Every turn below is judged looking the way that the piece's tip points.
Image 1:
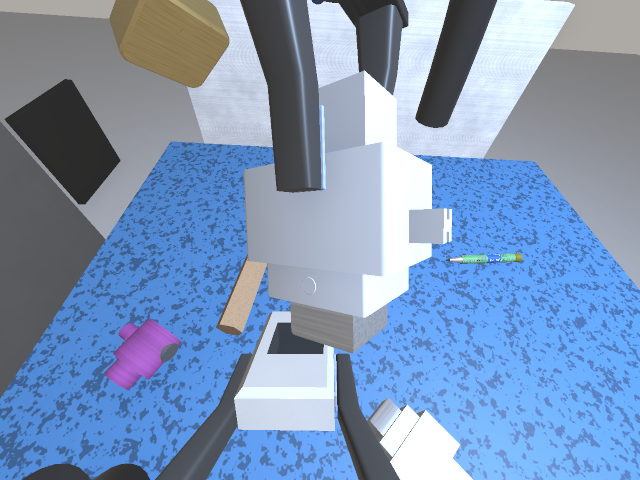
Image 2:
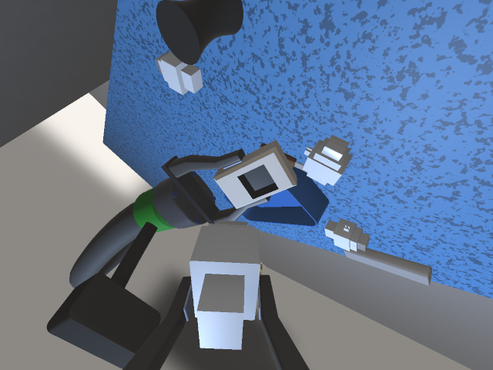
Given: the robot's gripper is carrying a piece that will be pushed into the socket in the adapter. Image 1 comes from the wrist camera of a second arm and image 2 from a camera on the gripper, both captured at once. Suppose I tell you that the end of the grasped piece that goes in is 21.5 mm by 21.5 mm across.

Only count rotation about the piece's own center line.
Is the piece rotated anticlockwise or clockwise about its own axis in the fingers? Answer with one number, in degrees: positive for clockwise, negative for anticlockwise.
6
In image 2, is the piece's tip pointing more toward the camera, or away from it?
Away
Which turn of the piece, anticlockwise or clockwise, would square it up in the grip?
Anticlockwise
